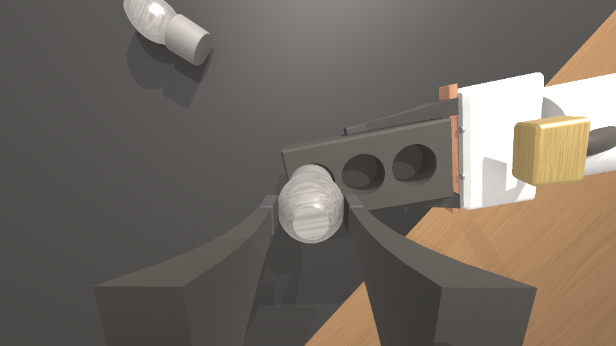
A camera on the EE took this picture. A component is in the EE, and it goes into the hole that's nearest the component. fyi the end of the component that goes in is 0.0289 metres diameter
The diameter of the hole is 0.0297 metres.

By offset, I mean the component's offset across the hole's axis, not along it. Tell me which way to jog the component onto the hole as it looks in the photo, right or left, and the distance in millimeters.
Right, 2 millimeters
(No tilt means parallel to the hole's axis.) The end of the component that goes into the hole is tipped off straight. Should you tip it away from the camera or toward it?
toward
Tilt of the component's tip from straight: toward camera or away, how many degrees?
Away, 2°
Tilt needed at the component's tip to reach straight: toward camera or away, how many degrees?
Toward, 2°
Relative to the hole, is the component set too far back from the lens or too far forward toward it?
Too far forward toward the lens, 2 mm.
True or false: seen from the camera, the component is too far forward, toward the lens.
True
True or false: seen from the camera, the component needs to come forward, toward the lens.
False
